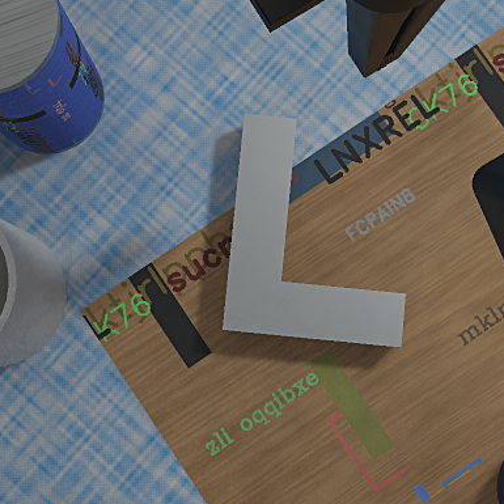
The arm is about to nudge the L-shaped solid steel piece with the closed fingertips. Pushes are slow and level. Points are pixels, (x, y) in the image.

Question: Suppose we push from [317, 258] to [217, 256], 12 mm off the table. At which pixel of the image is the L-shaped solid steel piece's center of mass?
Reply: [288, 257]

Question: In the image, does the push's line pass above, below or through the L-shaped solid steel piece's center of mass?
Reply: Through it

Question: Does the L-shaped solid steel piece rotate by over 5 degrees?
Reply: No
